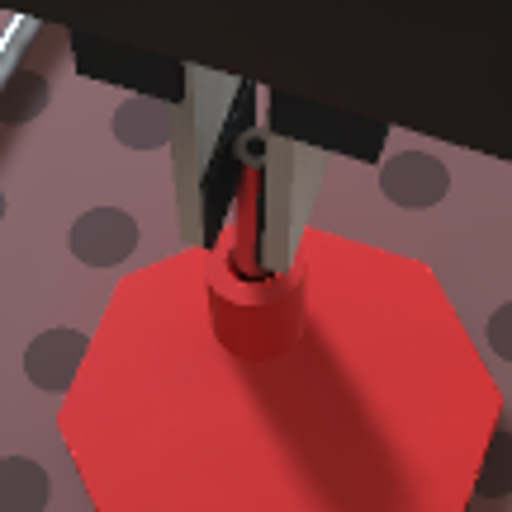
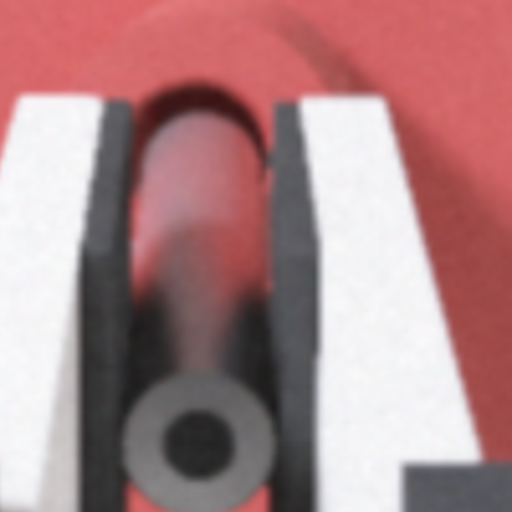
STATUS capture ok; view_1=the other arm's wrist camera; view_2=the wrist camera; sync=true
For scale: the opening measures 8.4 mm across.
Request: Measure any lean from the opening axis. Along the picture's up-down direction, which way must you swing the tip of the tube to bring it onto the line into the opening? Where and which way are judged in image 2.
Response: Downward

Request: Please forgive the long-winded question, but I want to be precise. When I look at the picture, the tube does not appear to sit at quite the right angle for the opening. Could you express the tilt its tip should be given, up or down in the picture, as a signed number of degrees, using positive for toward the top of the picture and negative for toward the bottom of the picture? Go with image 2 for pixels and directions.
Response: -7°

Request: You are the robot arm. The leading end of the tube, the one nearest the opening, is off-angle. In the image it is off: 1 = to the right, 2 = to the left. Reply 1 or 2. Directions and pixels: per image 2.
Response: 2
